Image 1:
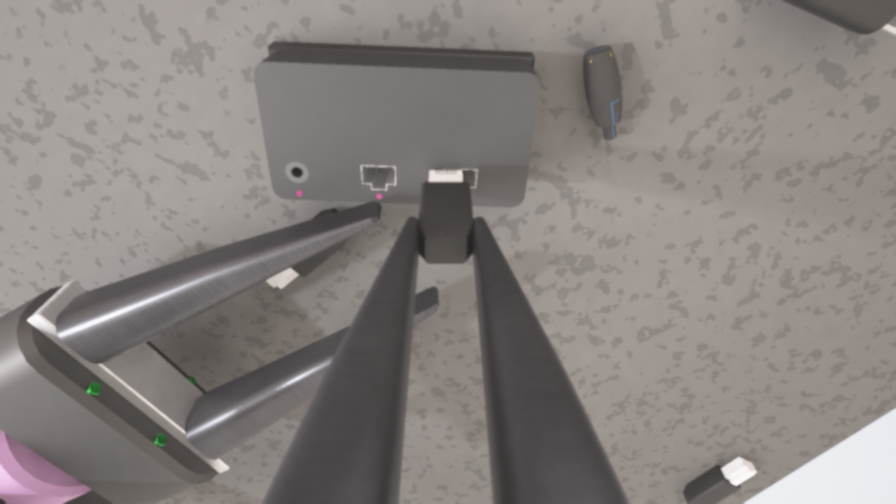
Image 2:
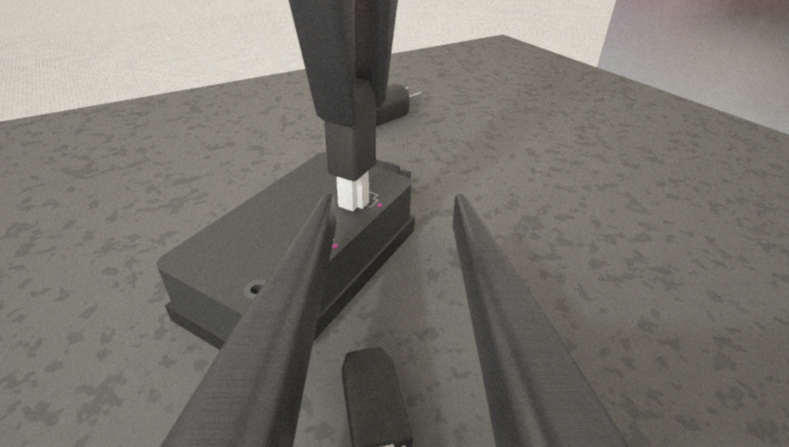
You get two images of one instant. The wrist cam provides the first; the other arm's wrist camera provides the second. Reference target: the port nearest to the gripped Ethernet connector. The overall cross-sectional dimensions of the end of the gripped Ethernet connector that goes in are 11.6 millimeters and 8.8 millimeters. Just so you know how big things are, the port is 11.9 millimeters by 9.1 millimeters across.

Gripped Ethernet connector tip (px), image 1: (445, 178)
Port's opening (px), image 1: (459, 178)
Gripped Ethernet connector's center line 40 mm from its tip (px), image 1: (445, 236)
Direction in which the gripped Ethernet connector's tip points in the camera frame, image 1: [0.00, -0.55, 0.83]
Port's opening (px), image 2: (362, 199)
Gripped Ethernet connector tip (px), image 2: (353, 201)
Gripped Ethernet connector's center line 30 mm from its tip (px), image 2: (351, 132)
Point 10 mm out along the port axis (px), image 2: (361, 178)
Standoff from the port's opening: 1.5 mm
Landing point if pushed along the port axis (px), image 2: (353, 205)
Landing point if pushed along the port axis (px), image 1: (445, 176)

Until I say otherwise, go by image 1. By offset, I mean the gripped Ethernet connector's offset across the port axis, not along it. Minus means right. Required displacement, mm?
-5.1 mm

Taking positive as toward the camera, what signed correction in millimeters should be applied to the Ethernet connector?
-0.8 mm

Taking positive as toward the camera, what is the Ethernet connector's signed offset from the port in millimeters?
+0.8 mm

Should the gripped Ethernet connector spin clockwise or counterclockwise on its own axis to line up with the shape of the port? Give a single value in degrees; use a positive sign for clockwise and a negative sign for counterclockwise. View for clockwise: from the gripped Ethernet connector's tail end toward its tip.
2.2

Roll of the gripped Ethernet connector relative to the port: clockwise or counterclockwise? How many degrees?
Counterclockwise, 2.2°

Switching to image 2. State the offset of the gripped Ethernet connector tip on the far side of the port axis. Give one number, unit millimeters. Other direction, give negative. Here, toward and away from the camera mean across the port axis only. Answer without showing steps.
-3.9
